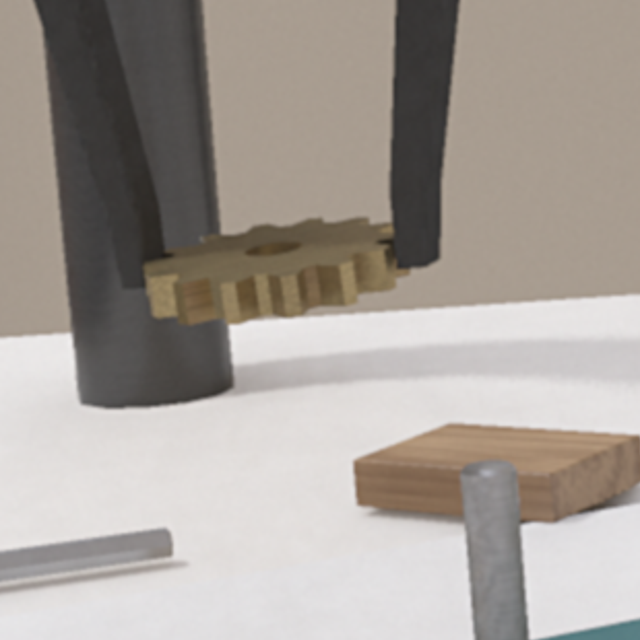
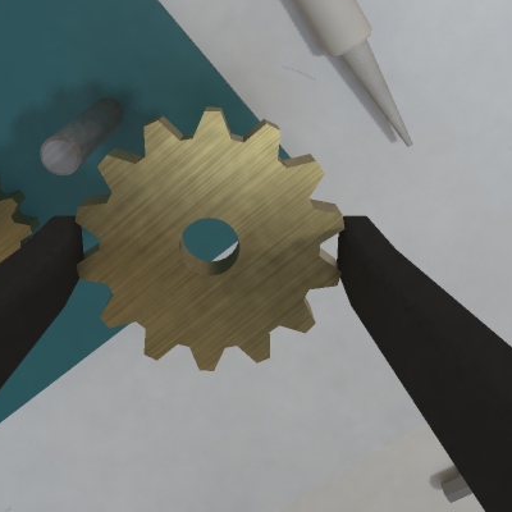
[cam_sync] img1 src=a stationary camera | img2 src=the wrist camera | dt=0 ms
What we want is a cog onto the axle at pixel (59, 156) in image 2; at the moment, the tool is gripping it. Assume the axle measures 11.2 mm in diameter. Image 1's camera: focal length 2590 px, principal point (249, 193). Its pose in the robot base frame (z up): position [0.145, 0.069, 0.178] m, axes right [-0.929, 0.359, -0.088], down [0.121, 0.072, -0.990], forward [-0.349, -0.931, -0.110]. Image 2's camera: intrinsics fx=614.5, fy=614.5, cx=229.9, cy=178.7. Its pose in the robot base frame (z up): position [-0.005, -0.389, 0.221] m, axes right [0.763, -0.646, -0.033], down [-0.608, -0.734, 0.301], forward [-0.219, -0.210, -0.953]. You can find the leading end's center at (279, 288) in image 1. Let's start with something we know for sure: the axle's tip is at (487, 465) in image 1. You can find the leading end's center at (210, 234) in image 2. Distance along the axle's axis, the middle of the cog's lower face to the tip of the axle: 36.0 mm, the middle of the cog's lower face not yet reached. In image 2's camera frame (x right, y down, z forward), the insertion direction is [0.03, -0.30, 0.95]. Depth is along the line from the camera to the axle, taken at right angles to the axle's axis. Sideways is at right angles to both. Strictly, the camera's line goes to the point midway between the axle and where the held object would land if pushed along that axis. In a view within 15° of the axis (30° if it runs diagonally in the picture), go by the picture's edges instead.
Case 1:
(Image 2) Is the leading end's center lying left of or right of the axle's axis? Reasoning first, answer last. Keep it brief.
Leading end at (210, 234), axle at (59, 156)
Gap along the axis ≈ 36.0 mm
Pushed straight on, it lands at (219, 182)
Its miss has a component of 150.1 px right
Scale that way ≈ 3.76 px/mm
Offset = 150.1 / 3.76 = 39.9 mm
=> Right
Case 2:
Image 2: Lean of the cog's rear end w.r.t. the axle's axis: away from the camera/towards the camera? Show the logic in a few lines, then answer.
If it were straight, the cog would be seen about 23° from end-on
It's seen about 17° from end-on
Its rear end leans 23 - 17 = 6° towards the camera, so its leading end points away from the camera
=> Towards
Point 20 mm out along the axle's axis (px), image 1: (480, 366)
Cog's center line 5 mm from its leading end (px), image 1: (276, 265)
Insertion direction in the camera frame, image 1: [0.09, 0.99, 0.11]
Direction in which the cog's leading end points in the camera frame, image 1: [0.15, 0.97, 0.19]
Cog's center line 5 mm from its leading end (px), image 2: (210, 241)
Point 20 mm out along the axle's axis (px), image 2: (34, 179)
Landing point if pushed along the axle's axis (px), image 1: (294, 459)
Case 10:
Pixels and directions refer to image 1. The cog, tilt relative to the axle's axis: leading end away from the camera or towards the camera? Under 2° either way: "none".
Away
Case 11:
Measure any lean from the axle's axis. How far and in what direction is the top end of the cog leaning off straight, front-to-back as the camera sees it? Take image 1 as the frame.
5° toward the camera
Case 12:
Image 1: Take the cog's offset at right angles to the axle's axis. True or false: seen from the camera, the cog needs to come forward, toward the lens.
True
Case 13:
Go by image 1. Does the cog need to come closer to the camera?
Yes.
